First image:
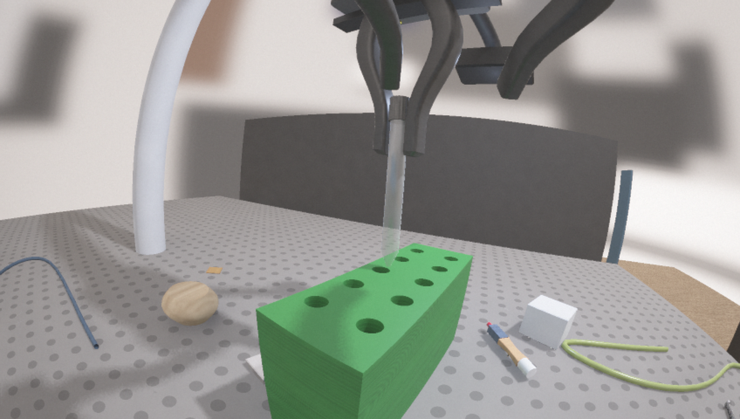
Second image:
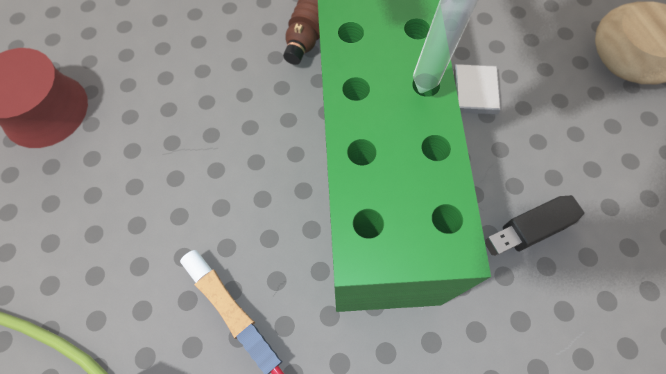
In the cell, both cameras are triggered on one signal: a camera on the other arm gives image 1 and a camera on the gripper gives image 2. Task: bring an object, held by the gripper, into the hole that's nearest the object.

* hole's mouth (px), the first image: (380, 269)
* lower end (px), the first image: (388, 266)
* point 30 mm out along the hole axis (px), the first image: (387, 211)
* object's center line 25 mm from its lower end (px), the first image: (392, 217)
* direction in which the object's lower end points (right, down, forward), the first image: [-0.07, 0.99, 0.09]
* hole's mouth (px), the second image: (426, 84)
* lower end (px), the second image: (421, 90)
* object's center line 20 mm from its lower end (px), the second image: (436, 53)
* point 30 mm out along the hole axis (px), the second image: (445, 22)
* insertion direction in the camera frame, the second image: [0.01, 0.37, 0.93]
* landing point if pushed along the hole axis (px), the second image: (420, 93)
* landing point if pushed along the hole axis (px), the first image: (387, 269)
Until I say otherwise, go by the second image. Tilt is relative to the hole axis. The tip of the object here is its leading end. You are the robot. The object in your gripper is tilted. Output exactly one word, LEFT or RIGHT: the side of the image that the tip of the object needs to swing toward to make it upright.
RIGHT
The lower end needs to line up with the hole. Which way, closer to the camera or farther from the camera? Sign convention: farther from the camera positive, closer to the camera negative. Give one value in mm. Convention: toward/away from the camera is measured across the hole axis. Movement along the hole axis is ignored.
3.8
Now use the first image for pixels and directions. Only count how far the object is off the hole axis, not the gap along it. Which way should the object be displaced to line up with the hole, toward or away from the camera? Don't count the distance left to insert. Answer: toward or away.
toward
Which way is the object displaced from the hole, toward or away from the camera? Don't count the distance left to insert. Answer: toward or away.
away
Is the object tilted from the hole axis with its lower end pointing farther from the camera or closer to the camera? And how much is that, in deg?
3 degrees closer
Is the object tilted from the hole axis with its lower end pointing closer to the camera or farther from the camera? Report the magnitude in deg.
3 degrees closer
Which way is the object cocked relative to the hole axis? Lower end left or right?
right
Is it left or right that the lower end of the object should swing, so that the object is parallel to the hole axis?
left
